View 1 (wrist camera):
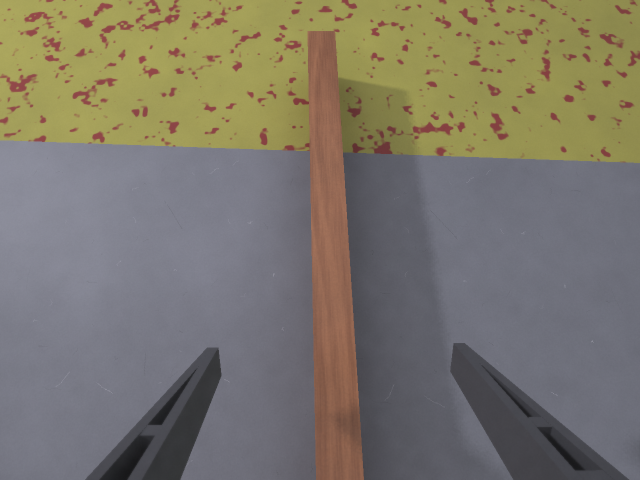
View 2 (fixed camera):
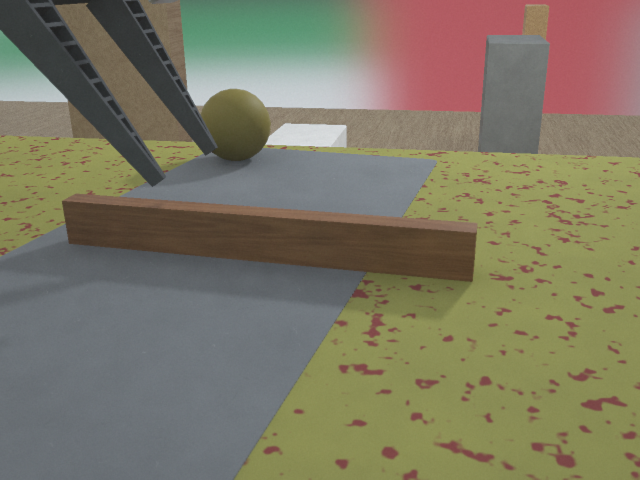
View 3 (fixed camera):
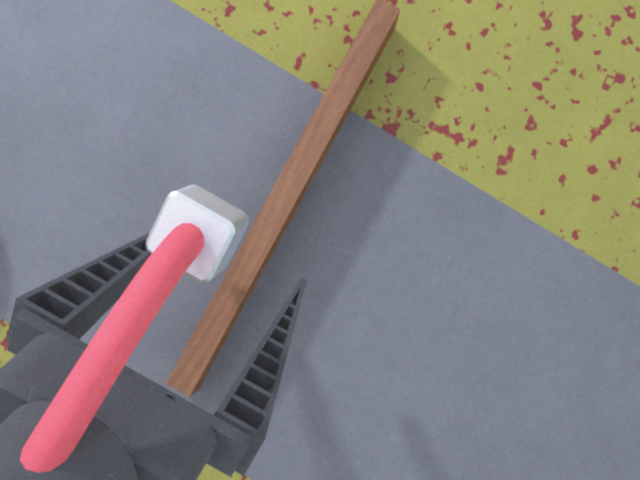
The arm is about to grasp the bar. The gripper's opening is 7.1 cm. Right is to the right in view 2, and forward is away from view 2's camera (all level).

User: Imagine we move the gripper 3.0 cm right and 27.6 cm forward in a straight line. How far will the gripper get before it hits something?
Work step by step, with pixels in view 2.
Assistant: Path of the gripper's tip: (187, 165) to (267, 93)
Height above the table: 5.8 cm to 5.8 cm
After 19.0 cm, a finger hits the ball at (260, 105).
Answer: About 19.0 cm
